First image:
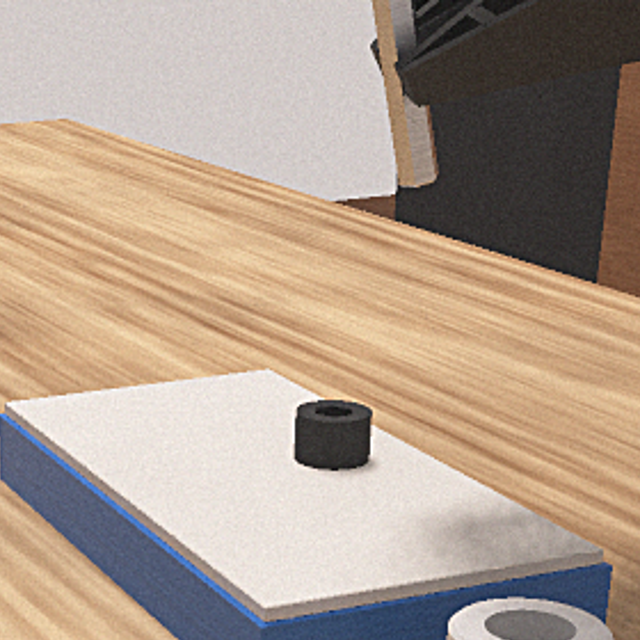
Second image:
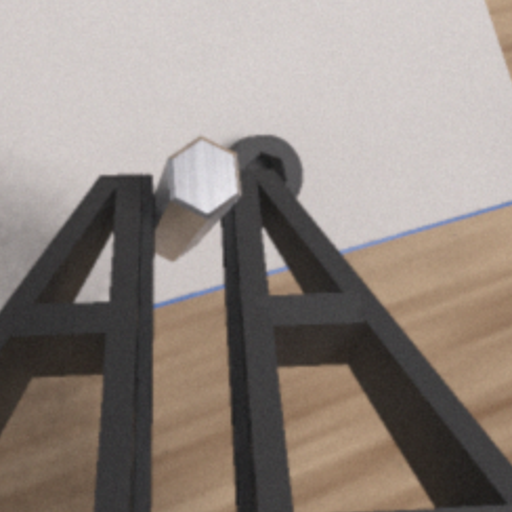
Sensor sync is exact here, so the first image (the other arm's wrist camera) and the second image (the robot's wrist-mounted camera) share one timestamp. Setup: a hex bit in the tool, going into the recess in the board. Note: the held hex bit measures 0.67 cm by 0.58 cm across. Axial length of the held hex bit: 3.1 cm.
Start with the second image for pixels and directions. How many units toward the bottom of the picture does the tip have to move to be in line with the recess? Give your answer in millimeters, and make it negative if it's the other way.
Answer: -5.4

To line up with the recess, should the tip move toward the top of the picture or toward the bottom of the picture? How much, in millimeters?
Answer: up, 5.4 mm

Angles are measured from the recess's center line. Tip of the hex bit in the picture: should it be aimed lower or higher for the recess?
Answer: higher

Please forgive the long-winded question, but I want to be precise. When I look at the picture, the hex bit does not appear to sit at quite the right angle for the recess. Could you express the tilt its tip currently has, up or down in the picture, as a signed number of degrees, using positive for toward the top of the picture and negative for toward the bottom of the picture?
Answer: -13°
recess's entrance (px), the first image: (333, 410)
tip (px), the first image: (419, 181)
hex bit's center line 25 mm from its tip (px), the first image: (396, 22)
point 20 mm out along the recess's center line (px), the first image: (339, 301)
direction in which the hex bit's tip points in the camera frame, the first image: [0.24, 0.86, 0.46]
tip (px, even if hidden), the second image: (170, 231)
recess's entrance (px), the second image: (266, 174)
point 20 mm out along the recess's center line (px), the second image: (297, 176)
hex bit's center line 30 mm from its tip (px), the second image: (203, 177)
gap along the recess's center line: 44.5 mm
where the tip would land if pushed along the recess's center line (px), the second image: (141, 207)
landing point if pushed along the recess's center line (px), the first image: (400, 446)
